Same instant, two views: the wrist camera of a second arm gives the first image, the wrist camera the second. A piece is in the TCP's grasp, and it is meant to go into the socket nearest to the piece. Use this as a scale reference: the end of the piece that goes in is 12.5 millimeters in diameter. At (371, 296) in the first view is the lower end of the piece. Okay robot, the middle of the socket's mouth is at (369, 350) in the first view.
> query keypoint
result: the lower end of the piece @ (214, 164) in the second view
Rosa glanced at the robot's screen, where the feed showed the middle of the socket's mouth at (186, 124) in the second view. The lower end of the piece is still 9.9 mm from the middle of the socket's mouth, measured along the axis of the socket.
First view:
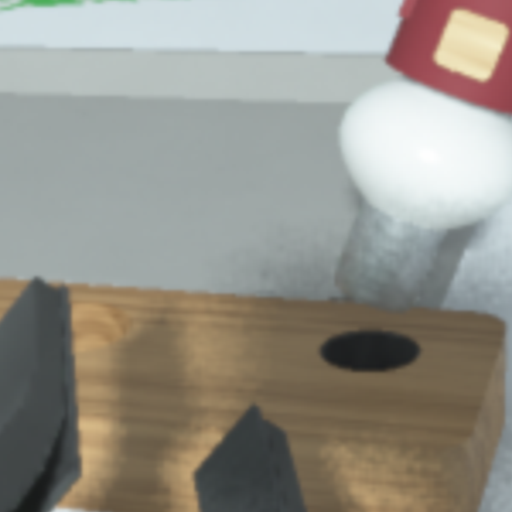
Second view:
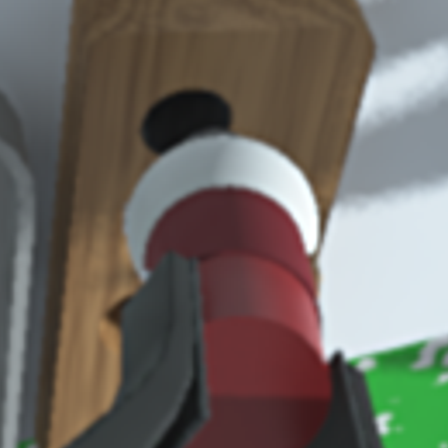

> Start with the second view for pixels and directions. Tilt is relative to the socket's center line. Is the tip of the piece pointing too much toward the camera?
No
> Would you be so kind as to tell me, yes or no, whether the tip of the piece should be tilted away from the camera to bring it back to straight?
No
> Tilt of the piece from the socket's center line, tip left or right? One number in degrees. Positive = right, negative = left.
4
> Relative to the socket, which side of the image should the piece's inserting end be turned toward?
Left
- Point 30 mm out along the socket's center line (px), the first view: (367, 159)
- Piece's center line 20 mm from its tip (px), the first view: (423, 169)
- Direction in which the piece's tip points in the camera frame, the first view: [-0.31, 0.89, 0.32]
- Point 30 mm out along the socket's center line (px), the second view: (228, 265)
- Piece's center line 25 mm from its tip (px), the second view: (222, 235)
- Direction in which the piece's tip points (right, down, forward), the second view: [0.00, -0.46, 0.89]
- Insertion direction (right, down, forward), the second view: [-0.18, -0.74, 0.65]
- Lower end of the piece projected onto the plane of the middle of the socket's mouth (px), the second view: (201, 120)
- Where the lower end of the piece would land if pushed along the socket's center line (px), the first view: (371, 357)
